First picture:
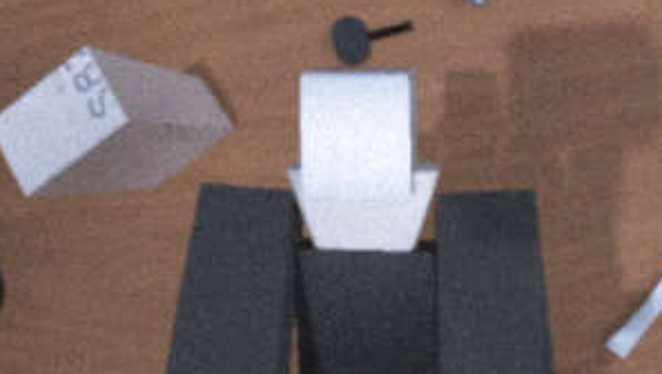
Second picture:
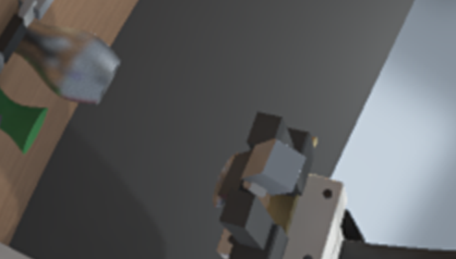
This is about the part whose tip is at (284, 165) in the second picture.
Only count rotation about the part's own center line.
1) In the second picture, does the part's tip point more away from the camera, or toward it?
Toward
